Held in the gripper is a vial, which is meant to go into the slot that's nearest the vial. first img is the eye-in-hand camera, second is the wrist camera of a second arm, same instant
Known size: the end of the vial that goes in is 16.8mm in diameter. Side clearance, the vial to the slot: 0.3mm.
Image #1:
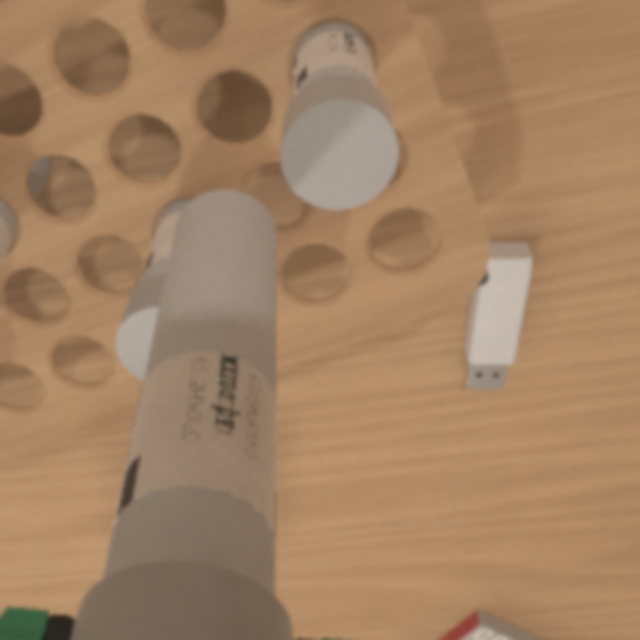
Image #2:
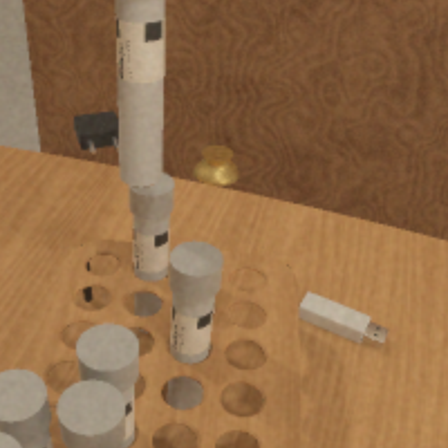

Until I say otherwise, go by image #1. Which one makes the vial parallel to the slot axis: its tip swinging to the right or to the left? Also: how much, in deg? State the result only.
right, 1 deg

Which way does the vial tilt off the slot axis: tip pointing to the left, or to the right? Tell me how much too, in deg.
left, 1 deg

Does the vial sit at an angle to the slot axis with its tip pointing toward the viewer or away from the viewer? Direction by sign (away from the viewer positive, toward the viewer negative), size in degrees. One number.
0

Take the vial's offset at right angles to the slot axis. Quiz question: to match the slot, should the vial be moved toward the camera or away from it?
Away from it

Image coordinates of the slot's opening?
[234, 109]

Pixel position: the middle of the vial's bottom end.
[226, 233]

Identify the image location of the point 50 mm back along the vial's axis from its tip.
[204, 438]

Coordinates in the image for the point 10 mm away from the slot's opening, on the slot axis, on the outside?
[231, 126]

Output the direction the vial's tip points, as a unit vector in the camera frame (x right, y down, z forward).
[0.05, -0.60, 0.80]

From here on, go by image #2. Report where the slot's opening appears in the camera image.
[143, 301]

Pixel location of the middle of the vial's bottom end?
[140, 177]

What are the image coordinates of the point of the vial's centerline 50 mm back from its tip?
[140, 59]

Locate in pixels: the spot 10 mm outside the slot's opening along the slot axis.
[143, 285]

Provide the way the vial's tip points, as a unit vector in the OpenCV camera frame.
[0.04, 0.76, 0.64]

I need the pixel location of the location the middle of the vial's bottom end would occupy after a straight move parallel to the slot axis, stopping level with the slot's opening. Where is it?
[141, 295]

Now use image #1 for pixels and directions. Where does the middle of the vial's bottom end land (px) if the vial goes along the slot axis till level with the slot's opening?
[247, 96]
